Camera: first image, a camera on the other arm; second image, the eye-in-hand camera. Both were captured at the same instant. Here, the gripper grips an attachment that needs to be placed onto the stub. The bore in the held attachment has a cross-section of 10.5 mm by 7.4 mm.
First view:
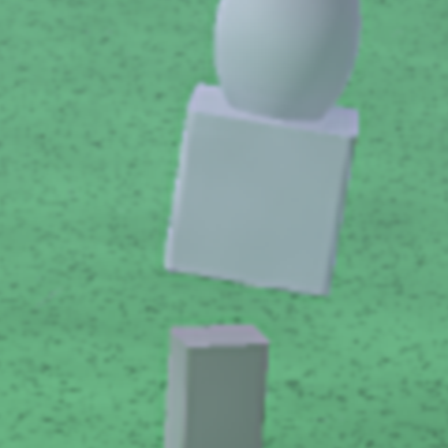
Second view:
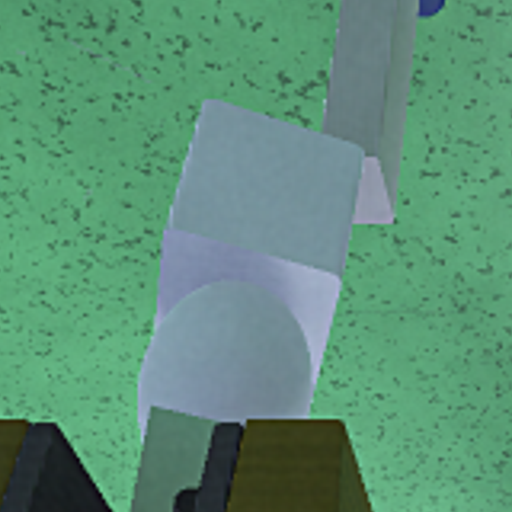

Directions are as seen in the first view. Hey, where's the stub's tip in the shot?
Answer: (220, 335)

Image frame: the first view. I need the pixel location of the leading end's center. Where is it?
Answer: (249, 267)

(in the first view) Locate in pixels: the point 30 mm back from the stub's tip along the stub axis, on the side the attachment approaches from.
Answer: (237, 70)

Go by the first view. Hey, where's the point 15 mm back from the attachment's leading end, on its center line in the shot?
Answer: (270, 139)

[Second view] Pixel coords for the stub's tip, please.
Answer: (356, 191)

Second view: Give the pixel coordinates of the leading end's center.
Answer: (274, 192)

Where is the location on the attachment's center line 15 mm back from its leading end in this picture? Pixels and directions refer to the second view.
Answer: (249, 296)

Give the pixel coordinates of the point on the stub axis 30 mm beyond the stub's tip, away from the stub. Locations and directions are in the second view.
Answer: (325, 419)

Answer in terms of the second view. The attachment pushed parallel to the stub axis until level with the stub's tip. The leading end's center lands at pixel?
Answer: (281, 153)

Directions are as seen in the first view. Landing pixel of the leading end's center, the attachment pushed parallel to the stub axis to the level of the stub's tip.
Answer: (246, 313)

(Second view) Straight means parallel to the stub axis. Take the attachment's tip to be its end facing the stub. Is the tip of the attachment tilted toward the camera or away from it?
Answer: away

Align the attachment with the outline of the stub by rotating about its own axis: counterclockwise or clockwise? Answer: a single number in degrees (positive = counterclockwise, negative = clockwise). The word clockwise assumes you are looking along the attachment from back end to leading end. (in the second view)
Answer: 22

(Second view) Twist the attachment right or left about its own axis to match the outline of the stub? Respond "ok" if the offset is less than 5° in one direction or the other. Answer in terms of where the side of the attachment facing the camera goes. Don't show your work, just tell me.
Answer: left

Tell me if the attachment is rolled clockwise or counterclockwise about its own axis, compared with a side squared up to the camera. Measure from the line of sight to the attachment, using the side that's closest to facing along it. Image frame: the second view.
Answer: counterclockwise

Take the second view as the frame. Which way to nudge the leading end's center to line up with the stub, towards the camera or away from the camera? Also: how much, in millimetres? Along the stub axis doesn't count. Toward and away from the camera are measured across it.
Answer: 3 mm away

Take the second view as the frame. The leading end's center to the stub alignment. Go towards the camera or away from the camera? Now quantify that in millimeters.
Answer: 3 mm away
